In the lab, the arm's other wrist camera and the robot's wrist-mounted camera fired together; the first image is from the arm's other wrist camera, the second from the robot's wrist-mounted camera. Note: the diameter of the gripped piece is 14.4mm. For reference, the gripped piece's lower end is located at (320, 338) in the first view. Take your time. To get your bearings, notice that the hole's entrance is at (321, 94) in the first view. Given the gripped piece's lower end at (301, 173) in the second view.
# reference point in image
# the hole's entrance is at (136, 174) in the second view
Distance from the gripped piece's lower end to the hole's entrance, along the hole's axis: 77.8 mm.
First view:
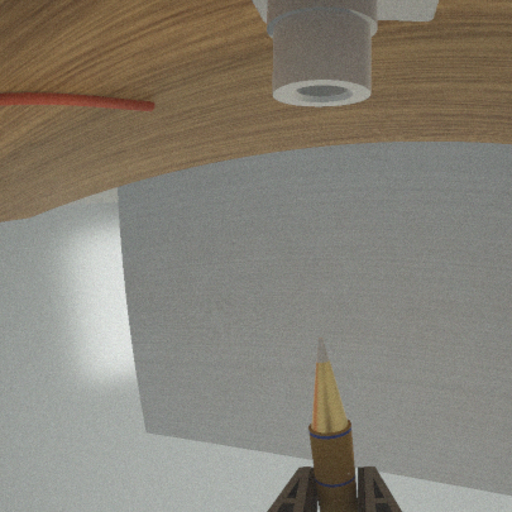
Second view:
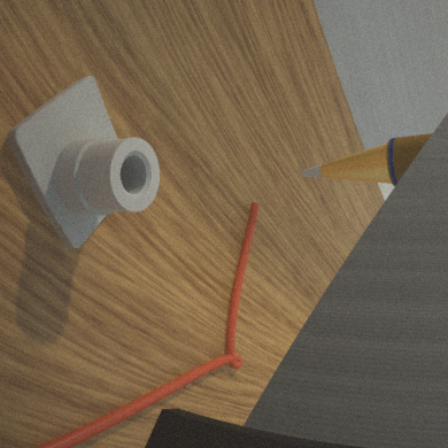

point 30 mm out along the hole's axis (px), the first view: (321, 185)
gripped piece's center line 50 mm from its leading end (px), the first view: (335, 476)
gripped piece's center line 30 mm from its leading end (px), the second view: (393, 162)
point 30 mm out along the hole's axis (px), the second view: (188, 172)
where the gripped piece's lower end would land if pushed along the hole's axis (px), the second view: (135, 178)
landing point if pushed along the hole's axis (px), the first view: (318, 93)
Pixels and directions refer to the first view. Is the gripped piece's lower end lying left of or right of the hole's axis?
left
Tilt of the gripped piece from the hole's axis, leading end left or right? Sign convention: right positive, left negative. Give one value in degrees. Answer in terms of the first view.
-5
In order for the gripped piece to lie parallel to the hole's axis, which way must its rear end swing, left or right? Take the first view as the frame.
left
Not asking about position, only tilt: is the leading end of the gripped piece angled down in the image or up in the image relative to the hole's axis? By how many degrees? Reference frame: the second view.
down, 5°
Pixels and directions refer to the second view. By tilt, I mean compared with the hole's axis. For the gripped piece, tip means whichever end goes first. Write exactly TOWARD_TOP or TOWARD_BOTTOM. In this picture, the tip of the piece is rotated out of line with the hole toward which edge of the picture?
TOWARD_BOTTOM
